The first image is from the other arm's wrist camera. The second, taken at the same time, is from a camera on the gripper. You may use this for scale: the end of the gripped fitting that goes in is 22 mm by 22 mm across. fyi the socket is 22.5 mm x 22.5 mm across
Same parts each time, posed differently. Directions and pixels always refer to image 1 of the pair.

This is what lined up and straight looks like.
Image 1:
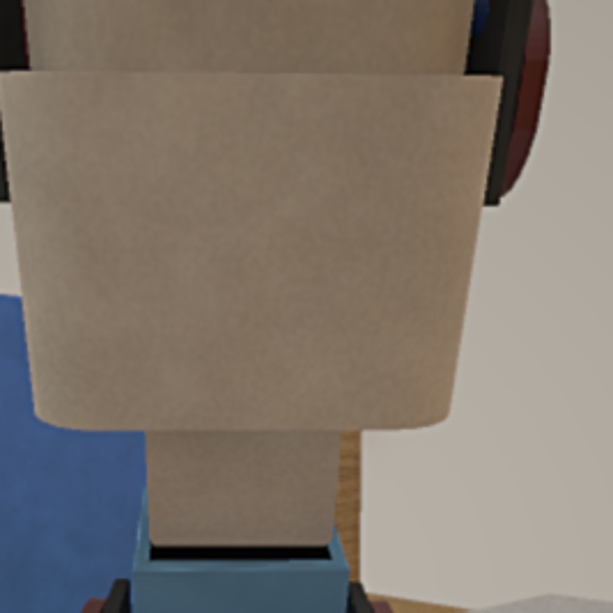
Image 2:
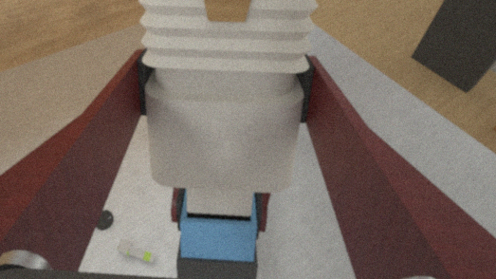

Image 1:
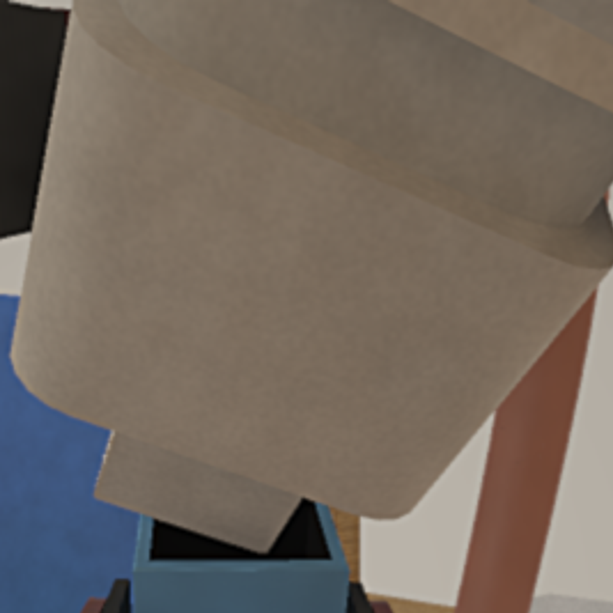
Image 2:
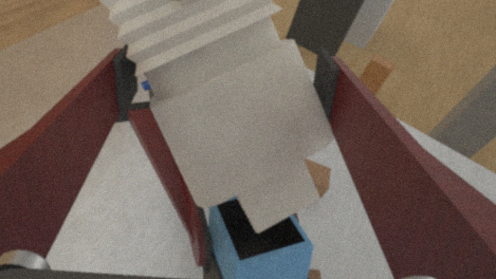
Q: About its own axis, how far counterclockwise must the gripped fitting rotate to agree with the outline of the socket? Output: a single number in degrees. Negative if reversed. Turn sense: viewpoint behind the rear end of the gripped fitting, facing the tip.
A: 4.1
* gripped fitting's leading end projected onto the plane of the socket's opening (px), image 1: (192, 520)
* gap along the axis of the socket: 7.6 mm

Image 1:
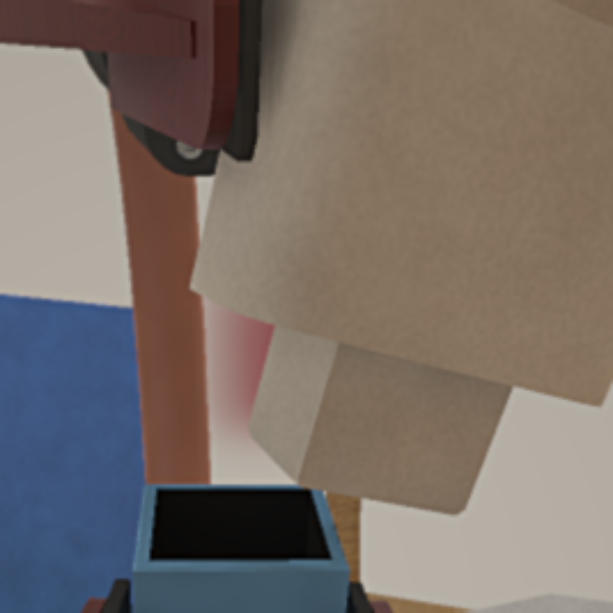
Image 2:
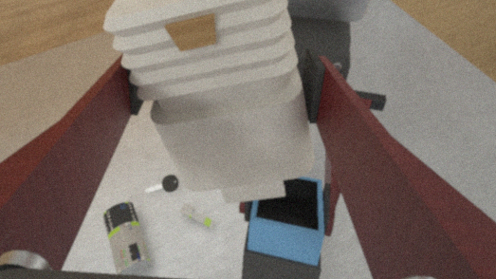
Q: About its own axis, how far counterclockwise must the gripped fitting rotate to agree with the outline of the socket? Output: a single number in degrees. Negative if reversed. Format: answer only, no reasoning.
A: -11.1
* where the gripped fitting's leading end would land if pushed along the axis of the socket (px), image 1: (342, 525)
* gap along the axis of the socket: 7.1 mm
